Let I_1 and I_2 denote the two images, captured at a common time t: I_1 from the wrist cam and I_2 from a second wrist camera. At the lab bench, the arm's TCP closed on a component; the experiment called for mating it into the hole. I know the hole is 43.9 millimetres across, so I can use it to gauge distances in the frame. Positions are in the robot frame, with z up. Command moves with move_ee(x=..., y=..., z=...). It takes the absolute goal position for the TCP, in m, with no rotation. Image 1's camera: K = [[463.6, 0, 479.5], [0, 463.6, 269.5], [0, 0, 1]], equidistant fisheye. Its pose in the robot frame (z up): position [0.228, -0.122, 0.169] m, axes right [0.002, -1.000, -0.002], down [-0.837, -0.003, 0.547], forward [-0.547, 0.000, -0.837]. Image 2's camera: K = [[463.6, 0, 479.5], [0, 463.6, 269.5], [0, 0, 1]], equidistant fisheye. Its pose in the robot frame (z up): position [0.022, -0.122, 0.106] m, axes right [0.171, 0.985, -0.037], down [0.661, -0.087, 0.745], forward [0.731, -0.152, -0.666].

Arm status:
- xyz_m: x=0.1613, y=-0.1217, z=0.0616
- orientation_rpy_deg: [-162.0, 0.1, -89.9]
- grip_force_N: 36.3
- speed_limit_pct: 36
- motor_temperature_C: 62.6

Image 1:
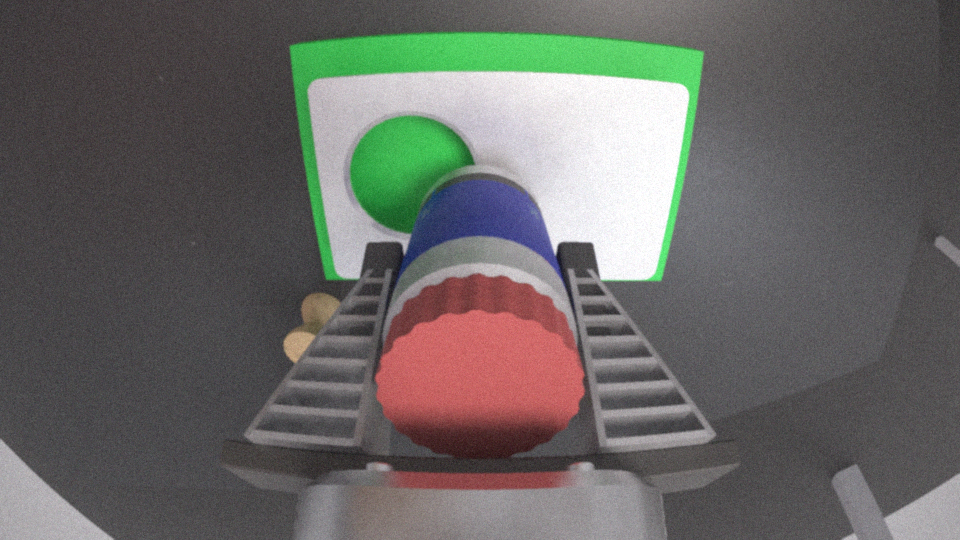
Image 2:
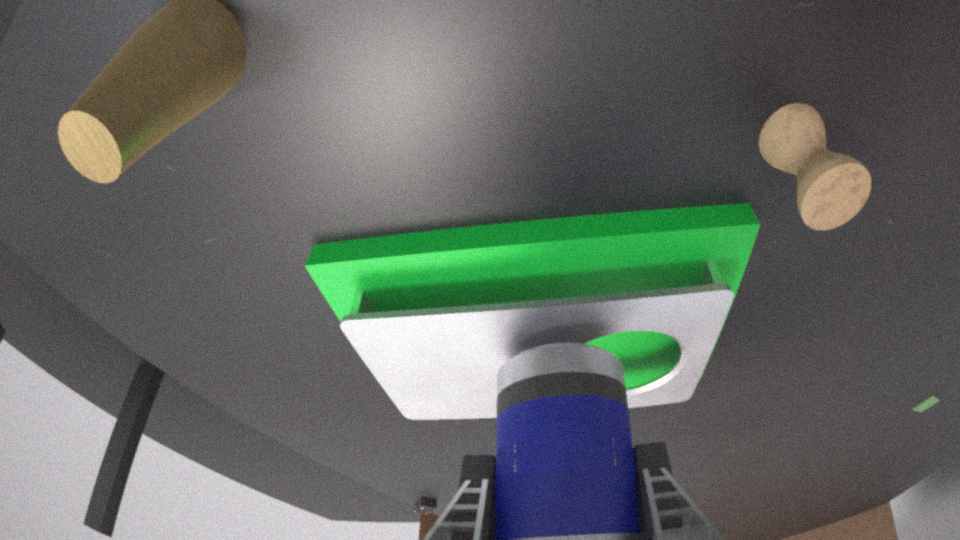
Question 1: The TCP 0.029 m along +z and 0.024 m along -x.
move_ee(x=0.1373, y=-0.1217, z=0.0906)
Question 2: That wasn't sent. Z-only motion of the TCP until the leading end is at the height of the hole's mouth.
move_ee(x=0.1613, y=-0.1217, z=0.0557)
